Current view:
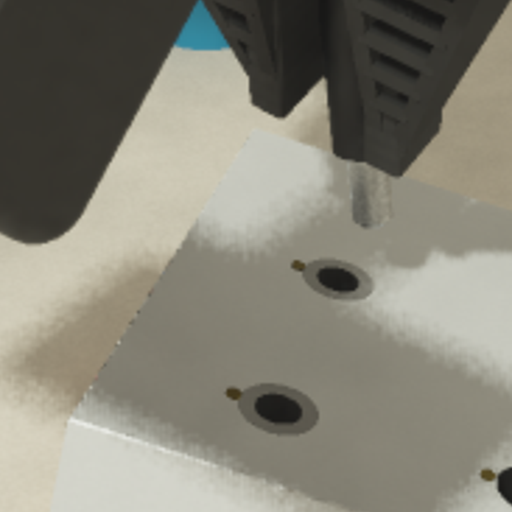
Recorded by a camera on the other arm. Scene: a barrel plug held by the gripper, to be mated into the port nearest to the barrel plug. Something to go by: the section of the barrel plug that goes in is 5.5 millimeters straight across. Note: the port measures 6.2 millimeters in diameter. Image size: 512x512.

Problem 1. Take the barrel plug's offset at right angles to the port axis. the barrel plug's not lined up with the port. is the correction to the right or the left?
to the left
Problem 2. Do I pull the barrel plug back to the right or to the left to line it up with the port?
left
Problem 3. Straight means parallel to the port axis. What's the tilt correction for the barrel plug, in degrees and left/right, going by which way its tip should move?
18.7° left
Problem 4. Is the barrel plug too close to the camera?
Yes.
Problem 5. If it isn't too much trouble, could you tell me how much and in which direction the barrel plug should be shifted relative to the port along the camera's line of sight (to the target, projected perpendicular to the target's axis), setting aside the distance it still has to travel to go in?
5.2 mm away from the camera
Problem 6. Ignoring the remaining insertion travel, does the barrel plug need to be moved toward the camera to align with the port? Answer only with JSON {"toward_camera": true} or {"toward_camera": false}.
{"toward_camera": false}
